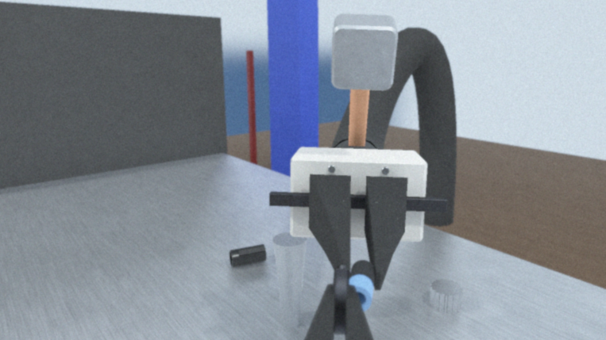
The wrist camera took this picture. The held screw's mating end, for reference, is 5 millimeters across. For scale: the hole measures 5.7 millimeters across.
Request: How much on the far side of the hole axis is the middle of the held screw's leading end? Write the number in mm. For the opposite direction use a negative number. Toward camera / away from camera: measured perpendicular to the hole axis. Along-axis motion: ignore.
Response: -12.4
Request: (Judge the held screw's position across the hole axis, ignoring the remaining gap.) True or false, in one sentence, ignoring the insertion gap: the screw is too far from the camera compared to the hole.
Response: False, it is not too far from the camera.
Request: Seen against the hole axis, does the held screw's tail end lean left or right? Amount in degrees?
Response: Right, 7°
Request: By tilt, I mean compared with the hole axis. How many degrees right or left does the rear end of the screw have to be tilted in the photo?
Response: 7° left.
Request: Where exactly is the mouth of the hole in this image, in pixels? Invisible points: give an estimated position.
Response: (357, 299)
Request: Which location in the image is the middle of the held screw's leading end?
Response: (341, 272)
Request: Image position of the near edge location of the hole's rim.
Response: (359, 291)
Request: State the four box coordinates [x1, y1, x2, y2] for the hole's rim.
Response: [349, 291, 366, 307]
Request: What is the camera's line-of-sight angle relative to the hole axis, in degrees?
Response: 29°
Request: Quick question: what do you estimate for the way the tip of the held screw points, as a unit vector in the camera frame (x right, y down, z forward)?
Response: [0.03, -0.17, 0.99]
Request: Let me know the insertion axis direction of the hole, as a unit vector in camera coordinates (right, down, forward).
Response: [0.16, -0.14, 0.98]
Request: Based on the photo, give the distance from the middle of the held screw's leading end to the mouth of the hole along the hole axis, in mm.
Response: 9.0 mm
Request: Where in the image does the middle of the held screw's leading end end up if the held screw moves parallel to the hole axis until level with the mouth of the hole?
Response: (345, 260)
